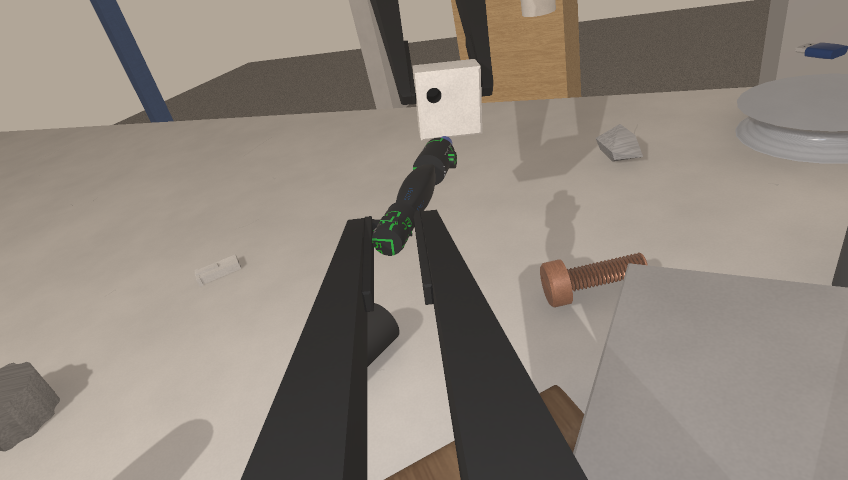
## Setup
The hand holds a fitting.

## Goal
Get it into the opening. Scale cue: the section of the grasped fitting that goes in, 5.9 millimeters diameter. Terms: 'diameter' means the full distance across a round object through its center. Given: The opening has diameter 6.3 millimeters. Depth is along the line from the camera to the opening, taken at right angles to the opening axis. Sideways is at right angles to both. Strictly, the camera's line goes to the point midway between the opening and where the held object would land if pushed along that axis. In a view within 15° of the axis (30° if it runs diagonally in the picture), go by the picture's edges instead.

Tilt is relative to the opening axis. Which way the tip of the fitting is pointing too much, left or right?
It points too much to the right.
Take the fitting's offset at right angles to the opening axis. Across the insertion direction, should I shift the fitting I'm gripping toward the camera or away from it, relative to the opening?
I should shift it toward the camera.
